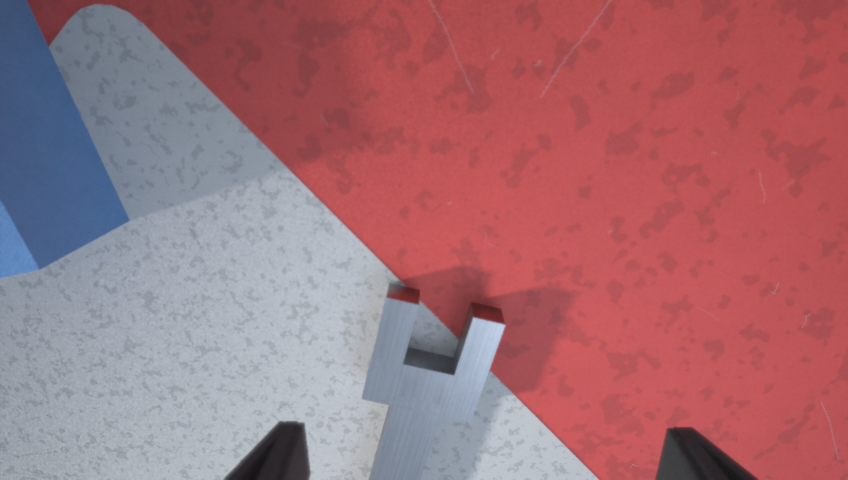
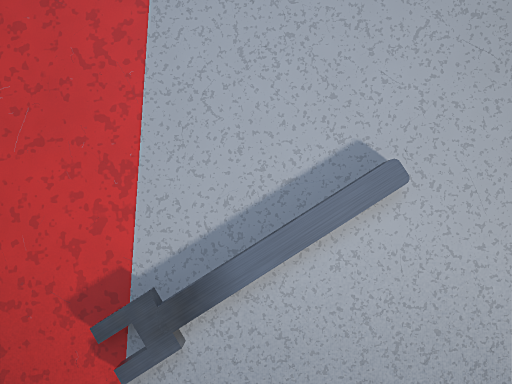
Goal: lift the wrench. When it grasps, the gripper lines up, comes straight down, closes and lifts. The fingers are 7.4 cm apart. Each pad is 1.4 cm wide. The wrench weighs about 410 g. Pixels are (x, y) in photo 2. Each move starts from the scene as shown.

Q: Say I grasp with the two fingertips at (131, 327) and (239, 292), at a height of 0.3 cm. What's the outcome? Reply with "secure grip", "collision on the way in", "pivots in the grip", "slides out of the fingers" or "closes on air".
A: collision on the way in

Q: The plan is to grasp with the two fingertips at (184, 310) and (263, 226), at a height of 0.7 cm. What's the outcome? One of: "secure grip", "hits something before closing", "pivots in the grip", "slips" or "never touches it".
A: hits something before closing

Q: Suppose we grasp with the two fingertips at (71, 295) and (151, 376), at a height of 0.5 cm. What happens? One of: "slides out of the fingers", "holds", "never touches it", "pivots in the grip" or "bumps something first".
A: pivots in the grip
